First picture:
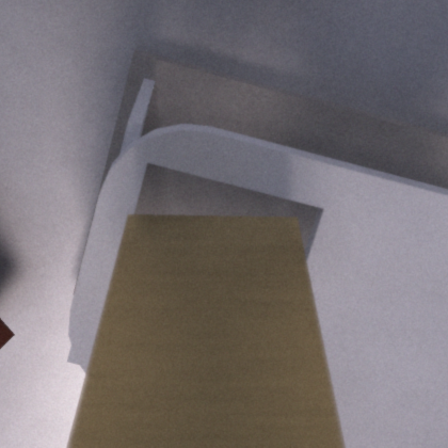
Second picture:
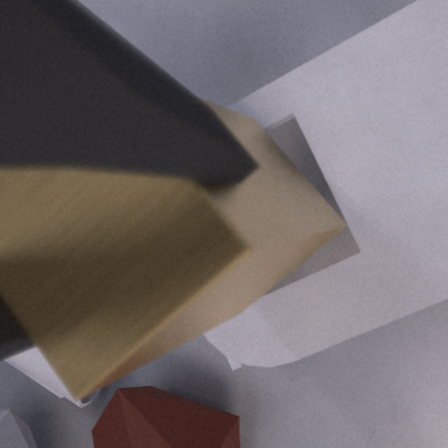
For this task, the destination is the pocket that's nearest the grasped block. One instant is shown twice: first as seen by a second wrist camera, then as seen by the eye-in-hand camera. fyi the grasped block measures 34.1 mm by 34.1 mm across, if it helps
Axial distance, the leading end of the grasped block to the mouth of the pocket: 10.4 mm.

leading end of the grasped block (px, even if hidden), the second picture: (248, 217)
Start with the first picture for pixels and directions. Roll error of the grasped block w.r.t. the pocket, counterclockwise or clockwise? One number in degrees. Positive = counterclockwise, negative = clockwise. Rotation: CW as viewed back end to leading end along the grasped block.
15
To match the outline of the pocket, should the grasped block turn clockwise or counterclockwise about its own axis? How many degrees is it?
clockwise, 15°
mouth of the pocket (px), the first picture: (212, 267)
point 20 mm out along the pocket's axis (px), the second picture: (235, 214)
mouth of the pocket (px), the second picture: (257, 215)
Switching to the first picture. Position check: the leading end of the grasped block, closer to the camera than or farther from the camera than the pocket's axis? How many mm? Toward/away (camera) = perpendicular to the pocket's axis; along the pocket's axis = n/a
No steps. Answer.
farther, 0.6 mm
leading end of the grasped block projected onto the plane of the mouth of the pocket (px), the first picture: (211, 270)
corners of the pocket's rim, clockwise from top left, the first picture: (147, 162), (324, 208), (272, 365), (104, 324)
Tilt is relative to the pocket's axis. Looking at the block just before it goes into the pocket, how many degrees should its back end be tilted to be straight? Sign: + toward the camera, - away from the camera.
+2°
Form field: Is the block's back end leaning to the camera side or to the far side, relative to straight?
The back end leans 2° to the far side.
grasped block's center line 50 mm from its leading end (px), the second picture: (177, 223)
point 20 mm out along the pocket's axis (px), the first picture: (212, 308)
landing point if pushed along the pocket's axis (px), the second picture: (259, 217)
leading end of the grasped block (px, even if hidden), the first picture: (211, 290)
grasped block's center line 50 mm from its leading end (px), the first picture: (207, 438)
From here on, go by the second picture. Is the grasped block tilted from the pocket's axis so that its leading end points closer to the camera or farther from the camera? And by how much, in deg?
farther, 1°
